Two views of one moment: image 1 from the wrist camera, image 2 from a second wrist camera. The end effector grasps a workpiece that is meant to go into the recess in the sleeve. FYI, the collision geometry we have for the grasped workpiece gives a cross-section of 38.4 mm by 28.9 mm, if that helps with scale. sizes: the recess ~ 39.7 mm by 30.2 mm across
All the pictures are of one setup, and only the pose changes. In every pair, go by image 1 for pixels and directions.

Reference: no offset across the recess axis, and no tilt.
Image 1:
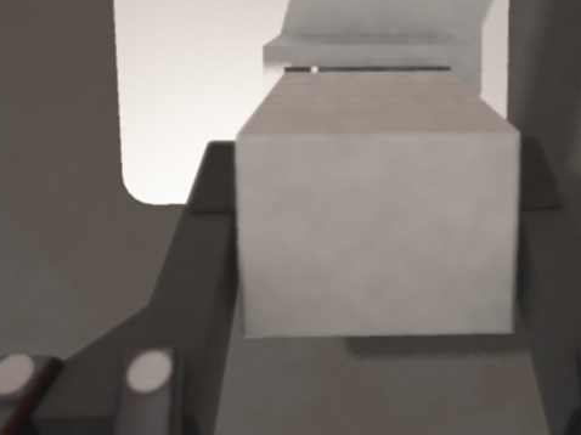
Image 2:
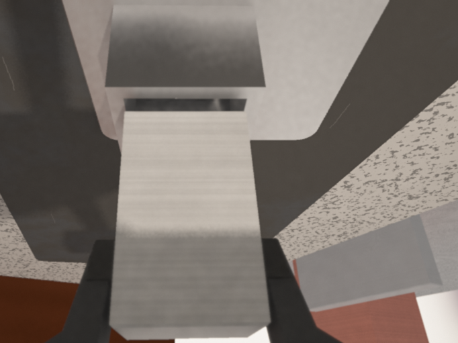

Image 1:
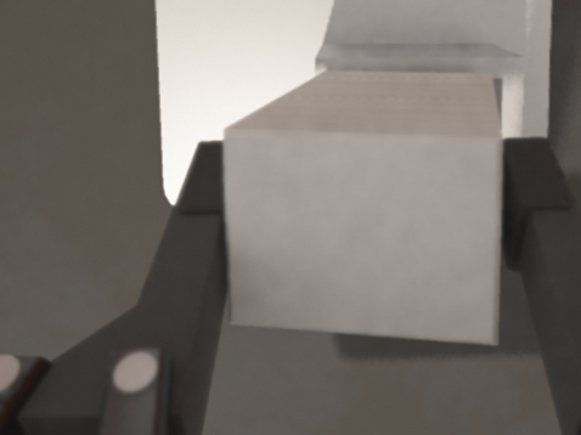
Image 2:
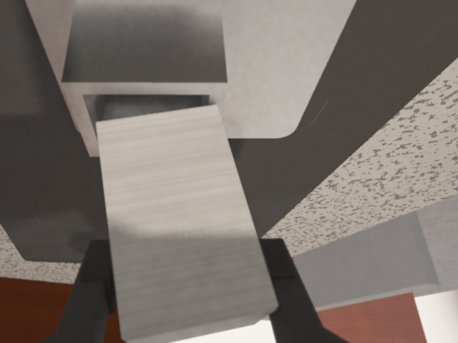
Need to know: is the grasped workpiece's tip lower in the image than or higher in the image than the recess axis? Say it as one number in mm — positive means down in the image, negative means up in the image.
-3

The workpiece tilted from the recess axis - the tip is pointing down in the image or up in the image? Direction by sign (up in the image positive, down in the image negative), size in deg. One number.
0

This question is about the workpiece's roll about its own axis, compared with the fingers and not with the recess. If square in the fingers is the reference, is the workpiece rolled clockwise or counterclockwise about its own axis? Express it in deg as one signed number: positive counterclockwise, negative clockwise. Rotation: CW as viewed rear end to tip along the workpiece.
0

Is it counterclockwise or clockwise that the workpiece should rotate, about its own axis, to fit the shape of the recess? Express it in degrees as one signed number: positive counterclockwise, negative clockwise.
0

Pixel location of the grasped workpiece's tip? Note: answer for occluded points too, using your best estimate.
(407, 133)

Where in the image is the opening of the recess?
(419, 141)

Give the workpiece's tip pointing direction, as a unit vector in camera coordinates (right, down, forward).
[0.16, -0.12, 0.98]

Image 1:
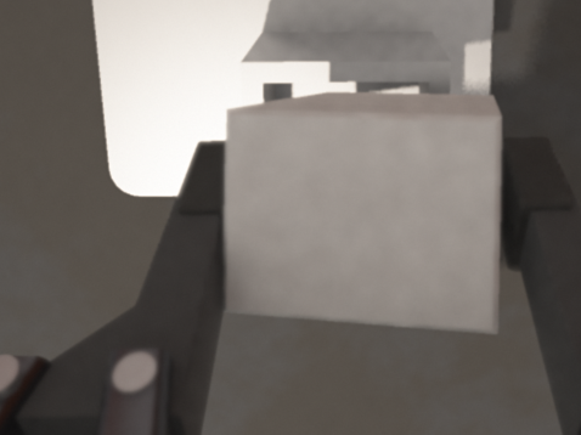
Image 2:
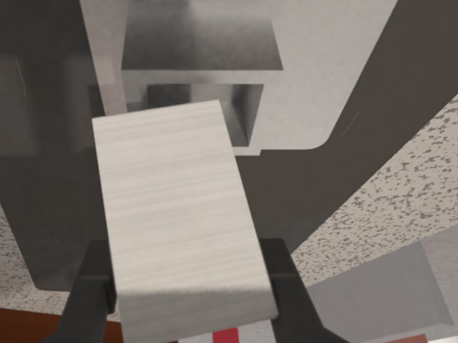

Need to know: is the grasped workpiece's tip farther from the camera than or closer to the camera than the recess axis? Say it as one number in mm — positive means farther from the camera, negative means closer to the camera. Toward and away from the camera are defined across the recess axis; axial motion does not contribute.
+2

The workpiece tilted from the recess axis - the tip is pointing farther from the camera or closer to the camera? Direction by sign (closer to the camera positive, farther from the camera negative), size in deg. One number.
-15

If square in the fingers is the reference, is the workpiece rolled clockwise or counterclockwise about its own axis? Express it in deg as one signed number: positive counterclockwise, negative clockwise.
-1

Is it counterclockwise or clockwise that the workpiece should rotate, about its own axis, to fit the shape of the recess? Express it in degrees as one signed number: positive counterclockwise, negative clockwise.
0

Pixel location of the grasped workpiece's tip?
(408, 155)

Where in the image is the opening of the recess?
(346, 142)

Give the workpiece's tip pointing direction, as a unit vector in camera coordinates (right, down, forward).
[0.16, 0.00, 0.99]

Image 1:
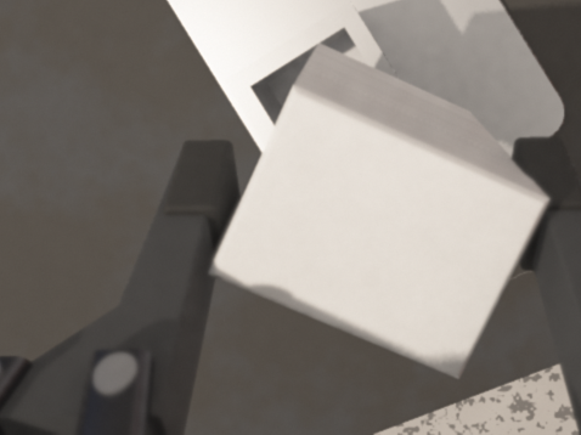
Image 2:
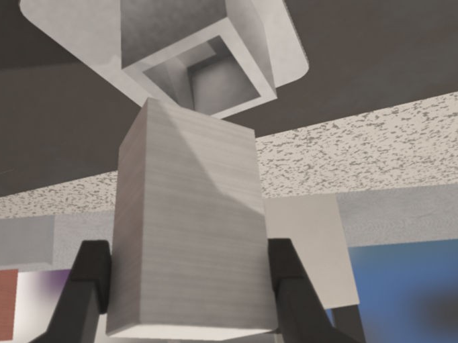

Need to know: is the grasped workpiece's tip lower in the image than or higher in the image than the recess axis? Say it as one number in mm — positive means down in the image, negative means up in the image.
+1

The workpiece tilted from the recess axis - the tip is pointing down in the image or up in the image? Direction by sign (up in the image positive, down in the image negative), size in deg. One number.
+7

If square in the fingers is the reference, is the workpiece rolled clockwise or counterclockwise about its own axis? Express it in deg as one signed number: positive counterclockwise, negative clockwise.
-25

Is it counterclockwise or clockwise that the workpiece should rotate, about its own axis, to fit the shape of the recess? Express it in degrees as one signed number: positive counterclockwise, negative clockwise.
-33

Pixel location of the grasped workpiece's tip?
(368, 132)

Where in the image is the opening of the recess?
(335, 119)

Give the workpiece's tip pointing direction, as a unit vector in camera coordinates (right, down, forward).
[-0.03, -0.12, 0.99]

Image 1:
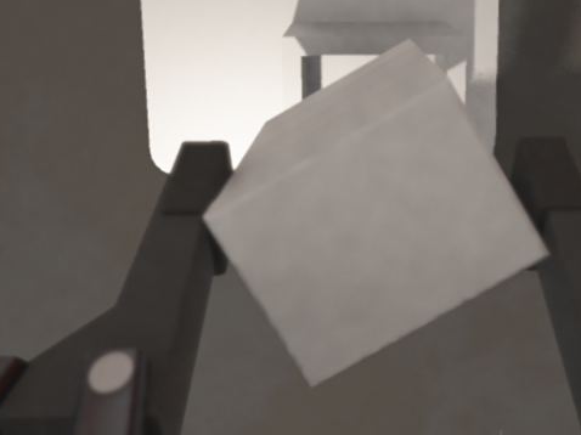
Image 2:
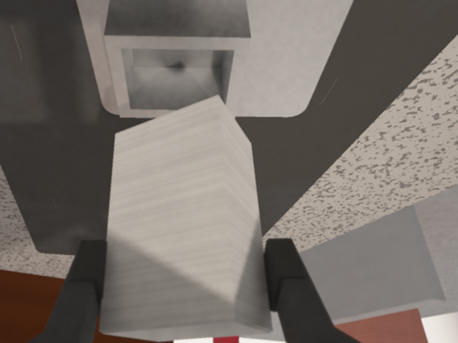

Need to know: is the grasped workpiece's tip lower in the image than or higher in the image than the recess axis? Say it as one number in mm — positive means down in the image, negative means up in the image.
-1

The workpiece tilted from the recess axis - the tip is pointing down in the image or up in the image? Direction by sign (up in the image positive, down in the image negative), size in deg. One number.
-3

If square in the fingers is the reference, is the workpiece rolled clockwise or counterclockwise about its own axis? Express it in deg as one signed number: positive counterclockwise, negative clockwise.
+30

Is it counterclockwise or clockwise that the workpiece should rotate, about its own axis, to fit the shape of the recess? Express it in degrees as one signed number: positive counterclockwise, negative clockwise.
-30

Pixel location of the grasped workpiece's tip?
(368, 132)

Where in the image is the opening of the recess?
(374, 109)

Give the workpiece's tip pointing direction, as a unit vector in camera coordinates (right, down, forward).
[-0.03, -0.12, 0.99]

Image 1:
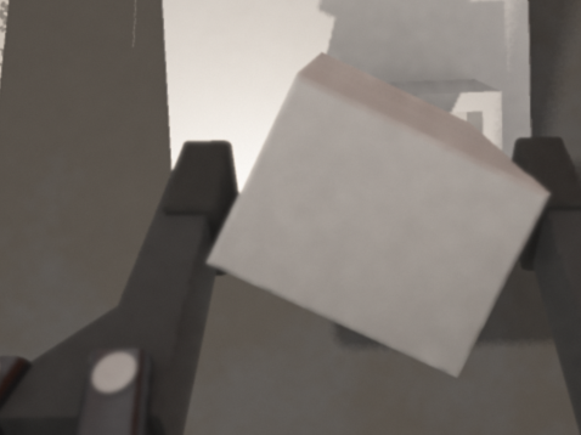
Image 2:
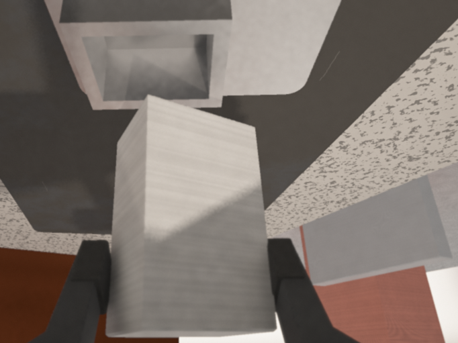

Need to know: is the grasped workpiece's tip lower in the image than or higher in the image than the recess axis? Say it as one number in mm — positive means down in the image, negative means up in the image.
-11

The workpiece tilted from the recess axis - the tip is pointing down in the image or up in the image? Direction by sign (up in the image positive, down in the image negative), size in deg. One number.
0

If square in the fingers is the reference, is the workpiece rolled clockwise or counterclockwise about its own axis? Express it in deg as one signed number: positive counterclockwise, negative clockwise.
-26

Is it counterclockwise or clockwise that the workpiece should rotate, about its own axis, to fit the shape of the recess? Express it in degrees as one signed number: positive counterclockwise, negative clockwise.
+28

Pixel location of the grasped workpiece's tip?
(369, 142)

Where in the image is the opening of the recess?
(408, 171)

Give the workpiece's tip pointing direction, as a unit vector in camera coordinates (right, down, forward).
[-0.02, -0.07, 1.00]
